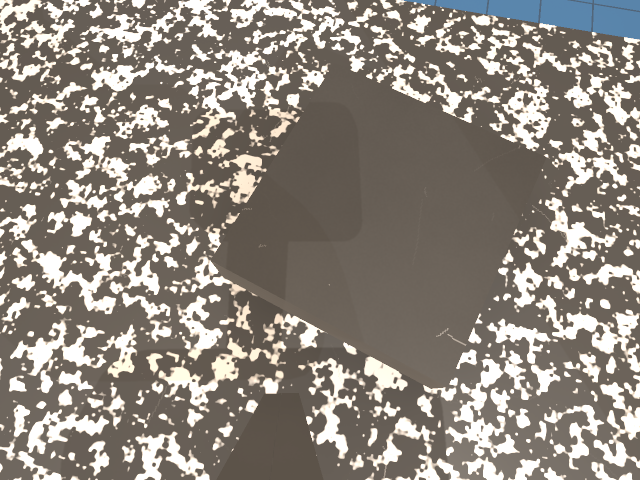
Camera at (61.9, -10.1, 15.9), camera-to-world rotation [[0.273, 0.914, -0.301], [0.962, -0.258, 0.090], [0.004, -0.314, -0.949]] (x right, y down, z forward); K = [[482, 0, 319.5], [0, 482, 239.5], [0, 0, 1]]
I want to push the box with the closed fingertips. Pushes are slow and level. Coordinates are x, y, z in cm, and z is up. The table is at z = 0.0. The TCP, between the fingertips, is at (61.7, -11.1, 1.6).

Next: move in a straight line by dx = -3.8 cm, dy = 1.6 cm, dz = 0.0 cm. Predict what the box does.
It slides, and turns clockwise by about 10° (seen from above).
